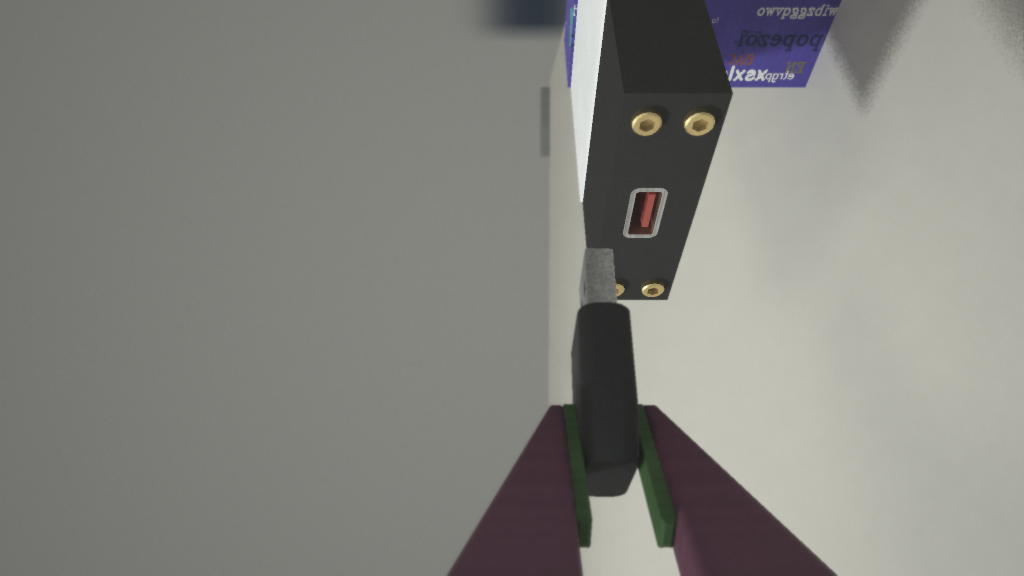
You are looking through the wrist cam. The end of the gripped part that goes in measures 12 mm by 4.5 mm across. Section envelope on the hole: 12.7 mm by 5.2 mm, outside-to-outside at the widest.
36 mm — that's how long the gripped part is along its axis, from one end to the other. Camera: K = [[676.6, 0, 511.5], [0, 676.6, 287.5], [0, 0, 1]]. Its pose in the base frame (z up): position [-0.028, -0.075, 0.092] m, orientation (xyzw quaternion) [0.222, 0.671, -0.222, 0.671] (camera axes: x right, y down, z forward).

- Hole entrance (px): (644, 213)
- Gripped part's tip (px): (595, 269)
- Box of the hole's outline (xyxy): [627, 191, 662, 234]
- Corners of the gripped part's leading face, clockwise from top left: (585, 247), (613, 247), (604, 289), (578, 288)
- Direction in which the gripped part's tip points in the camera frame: [0.02, -0.83, 0.56]
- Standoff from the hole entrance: 23.8 mm
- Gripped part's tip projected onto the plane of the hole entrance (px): (586, 169)
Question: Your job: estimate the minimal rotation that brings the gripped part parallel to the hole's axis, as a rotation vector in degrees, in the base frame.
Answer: [-1, 0, 3]
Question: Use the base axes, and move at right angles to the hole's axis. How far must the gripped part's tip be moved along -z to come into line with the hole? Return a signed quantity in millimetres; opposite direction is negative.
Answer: 13.0
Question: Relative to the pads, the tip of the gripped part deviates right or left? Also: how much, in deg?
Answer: 1° right
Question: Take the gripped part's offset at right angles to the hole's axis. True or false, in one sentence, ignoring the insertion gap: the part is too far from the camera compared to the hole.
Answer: False, it is not too far from the camera.
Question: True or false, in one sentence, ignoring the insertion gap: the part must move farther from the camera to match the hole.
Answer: True, it must move farther from the camera.
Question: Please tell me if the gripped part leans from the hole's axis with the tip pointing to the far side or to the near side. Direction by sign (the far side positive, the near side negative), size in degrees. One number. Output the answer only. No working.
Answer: -2
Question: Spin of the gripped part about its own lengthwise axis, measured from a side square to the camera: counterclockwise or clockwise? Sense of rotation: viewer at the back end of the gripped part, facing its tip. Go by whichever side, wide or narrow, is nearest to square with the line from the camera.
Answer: Clockwise
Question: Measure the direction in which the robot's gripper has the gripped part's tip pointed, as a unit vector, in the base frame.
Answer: [-0.05, -1.00, -0.02]
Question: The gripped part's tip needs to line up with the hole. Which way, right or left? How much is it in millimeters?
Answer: 10.1 mm right
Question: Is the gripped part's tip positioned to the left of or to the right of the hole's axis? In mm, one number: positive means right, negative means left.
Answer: -10.1
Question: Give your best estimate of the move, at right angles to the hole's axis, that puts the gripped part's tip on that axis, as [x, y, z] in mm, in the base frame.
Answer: [12.1, 0.0, -13.0]
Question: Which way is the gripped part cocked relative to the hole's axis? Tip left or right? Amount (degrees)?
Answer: 2° right
